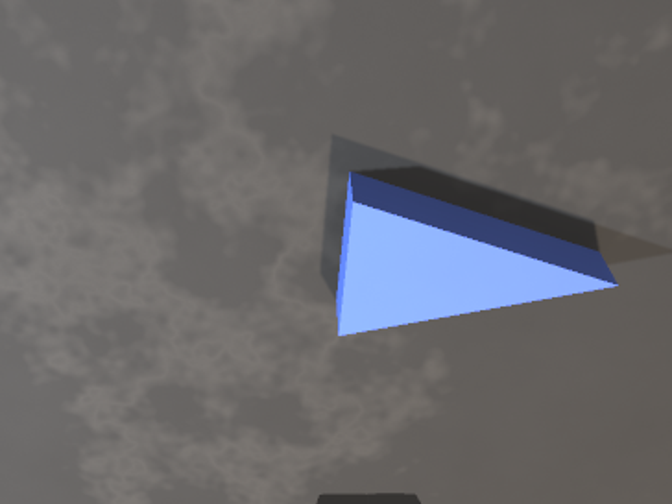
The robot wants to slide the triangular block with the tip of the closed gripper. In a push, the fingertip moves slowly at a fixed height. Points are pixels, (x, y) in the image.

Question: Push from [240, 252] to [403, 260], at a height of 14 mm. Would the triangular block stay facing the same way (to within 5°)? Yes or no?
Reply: Yes
